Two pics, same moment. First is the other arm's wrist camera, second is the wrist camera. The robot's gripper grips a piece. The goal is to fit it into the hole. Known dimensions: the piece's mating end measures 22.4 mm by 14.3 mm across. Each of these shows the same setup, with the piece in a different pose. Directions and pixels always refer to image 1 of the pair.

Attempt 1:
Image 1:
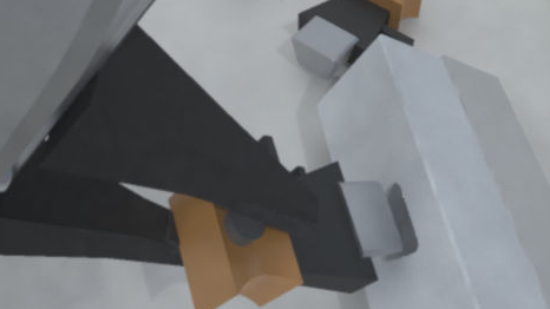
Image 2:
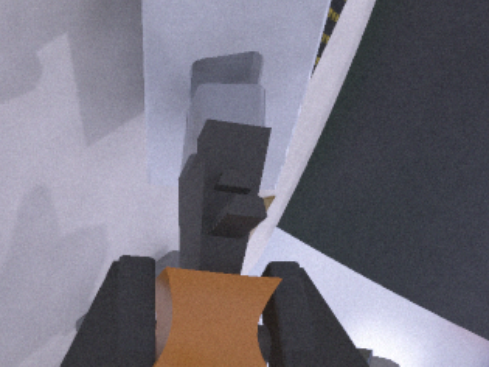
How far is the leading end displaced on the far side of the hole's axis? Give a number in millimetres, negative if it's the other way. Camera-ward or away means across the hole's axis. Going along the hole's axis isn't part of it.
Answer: 0.5

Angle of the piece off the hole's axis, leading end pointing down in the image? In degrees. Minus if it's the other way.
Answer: -12

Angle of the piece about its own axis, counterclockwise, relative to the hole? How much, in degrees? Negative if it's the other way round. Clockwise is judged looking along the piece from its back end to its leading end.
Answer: -8

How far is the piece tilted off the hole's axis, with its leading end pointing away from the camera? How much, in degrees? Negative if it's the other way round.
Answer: 5

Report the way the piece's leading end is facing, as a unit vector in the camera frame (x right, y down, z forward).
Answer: [0.76, -0.03, 0.65]

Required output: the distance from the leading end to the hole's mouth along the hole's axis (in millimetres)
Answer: 5.1 mm

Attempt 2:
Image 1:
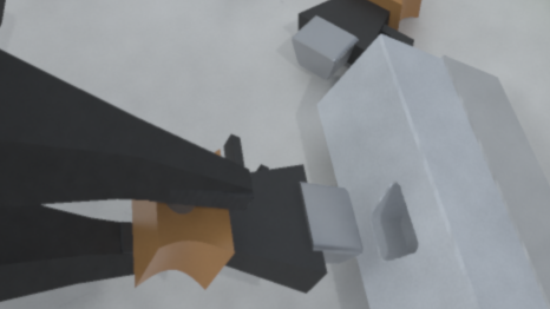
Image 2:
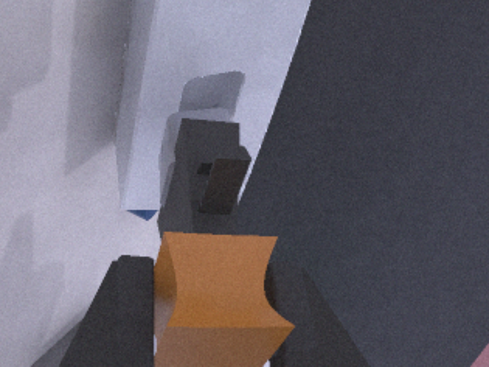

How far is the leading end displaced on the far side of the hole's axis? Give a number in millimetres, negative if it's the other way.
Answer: 5.8

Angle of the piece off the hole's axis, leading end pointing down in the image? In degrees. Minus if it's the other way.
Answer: -3

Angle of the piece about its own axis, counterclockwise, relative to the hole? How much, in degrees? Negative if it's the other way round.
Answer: 0

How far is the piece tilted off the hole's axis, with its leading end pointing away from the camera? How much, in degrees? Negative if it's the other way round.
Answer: -5

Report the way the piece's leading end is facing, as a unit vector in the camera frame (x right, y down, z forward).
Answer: [0.86, 0.12, 0.50]

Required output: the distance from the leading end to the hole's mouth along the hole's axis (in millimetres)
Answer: 12.7 mm

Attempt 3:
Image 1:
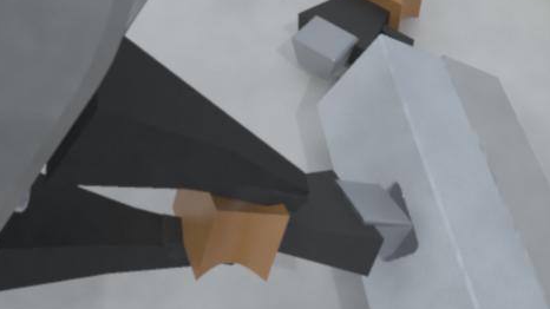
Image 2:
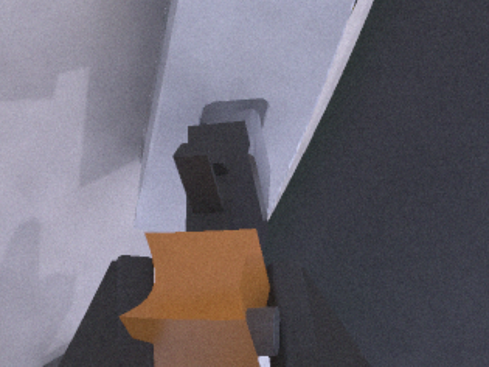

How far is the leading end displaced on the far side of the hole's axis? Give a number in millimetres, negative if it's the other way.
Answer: -2.1

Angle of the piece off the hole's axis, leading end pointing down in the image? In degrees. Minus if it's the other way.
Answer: -5

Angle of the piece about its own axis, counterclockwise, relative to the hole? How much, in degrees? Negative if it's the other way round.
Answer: 24

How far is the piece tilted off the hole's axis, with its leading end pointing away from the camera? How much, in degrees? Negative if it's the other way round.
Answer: -7

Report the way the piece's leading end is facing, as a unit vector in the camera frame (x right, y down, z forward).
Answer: [0.87, 0.10, 0.48]

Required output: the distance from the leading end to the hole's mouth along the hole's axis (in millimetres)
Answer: 3.3 mm

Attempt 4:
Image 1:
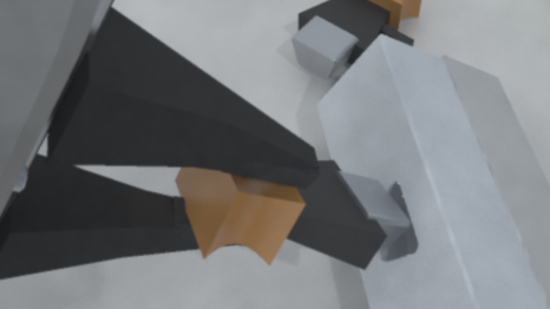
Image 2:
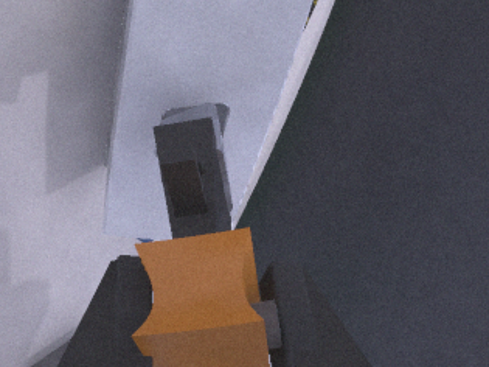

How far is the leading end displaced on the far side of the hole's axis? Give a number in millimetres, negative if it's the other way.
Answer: 1.4

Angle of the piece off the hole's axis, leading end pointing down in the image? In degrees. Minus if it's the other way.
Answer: 0

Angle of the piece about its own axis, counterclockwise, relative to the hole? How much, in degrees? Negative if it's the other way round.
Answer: 20

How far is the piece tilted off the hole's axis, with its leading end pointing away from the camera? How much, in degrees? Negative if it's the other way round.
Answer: 0

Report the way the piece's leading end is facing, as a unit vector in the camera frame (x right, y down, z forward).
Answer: [0.80, 0.18, 0.58]

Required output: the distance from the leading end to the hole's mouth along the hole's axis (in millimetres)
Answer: 2.5 mm
